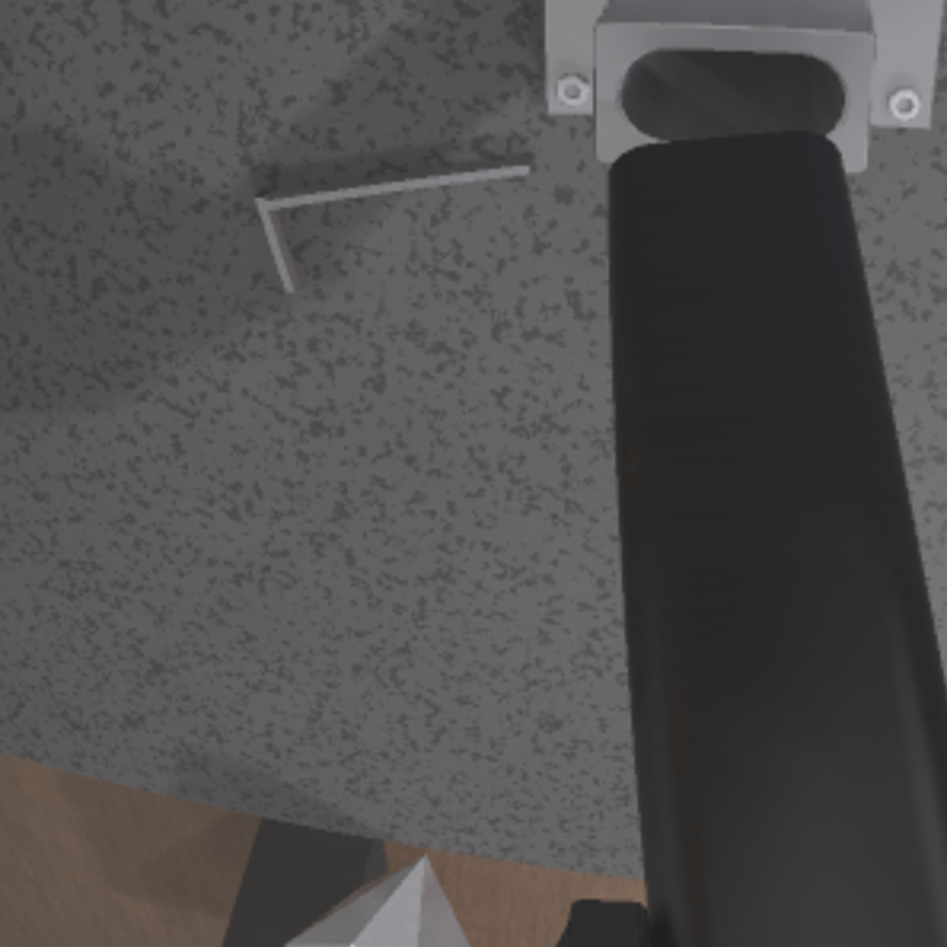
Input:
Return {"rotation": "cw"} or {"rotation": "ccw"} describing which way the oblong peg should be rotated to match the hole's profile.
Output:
{"rotation": "cw"}
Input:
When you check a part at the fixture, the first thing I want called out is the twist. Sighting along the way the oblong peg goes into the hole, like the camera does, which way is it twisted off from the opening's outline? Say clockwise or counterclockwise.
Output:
counterclockwise
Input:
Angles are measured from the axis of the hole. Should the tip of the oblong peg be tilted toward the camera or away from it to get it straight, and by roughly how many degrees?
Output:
Away from the camera, 19°
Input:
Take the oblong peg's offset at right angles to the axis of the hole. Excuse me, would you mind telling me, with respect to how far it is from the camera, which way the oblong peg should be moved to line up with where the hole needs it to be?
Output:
Nearer the camera
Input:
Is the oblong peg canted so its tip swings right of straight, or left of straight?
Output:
Left
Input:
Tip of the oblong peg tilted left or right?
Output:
Left
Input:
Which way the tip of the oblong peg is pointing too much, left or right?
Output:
It points too much to the left.
